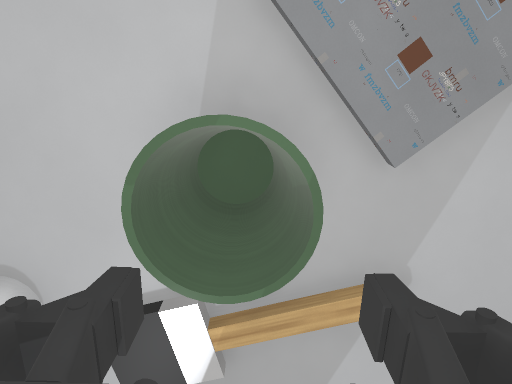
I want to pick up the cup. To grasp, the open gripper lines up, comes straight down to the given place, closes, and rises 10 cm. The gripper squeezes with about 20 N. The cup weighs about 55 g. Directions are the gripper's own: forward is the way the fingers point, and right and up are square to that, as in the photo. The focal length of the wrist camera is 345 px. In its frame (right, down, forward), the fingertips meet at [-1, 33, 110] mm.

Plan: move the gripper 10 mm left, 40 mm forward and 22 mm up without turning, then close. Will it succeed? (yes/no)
no

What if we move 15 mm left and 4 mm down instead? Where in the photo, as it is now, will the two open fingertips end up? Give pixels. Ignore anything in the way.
[95, 303] and [312, 308]

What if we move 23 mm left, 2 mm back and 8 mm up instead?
[66, 271] and [292, 277]

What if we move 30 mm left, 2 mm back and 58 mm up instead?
[11, 106] and [276, 113]

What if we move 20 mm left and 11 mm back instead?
[59, 313] and [301, 319]
